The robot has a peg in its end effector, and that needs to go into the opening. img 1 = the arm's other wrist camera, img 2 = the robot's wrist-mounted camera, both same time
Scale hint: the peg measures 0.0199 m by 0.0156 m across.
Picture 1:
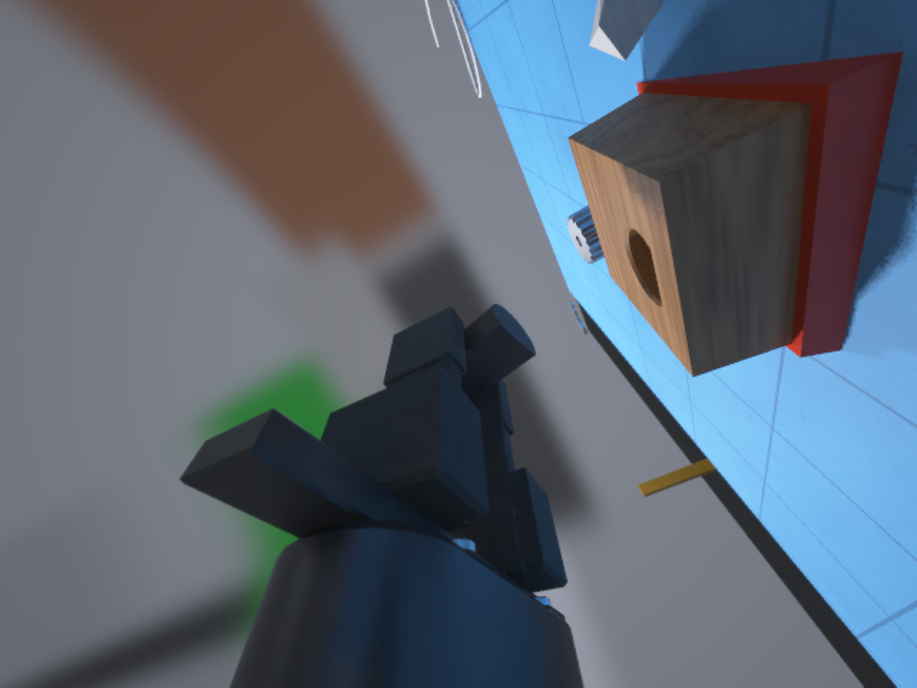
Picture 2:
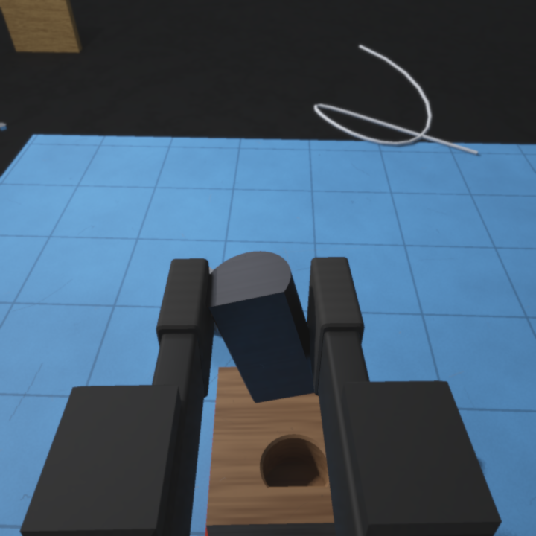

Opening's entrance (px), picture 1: [644, 267]
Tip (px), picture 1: [514, 329]
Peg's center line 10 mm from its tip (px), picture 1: [490, 348]
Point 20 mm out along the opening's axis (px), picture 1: [568, 301]
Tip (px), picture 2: [285, 379]
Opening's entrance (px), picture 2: [295, 466]
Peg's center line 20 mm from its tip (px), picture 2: [265, 330]
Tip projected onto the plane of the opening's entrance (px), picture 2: [282, 455]
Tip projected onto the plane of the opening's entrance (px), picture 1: [640, 273]
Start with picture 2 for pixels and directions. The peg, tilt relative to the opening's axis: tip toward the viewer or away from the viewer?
Away
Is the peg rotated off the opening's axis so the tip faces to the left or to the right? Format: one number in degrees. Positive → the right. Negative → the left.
+14
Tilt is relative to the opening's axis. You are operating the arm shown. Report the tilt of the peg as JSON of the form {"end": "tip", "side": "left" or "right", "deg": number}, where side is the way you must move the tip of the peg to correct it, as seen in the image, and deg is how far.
{"end": "tip", "side": "left", "deg": 14}
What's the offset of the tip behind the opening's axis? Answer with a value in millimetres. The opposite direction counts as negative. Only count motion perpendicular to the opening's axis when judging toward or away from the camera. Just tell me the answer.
+3
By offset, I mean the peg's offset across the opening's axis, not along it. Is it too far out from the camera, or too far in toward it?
Too far out from the camera, 3 mm.
